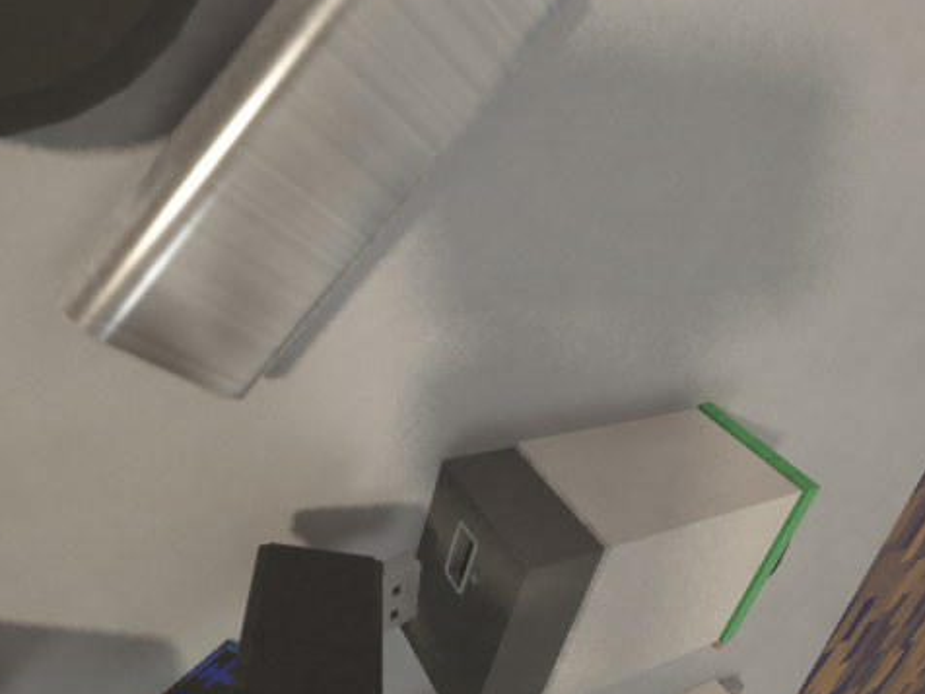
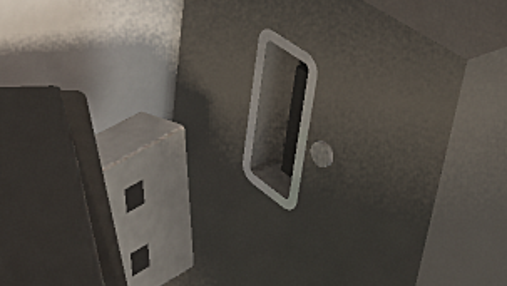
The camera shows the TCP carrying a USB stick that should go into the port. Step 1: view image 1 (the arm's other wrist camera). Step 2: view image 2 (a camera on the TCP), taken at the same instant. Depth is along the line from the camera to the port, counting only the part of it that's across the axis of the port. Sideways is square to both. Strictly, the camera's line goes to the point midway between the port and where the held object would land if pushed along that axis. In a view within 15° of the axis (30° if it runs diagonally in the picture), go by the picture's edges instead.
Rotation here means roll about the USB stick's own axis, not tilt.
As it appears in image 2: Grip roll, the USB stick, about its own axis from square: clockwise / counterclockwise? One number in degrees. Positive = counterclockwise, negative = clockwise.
10
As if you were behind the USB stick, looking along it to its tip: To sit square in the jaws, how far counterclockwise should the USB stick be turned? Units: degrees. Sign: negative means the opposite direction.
-10
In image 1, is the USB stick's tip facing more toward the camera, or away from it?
away
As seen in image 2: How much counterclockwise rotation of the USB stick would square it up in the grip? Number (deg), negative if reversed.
-10
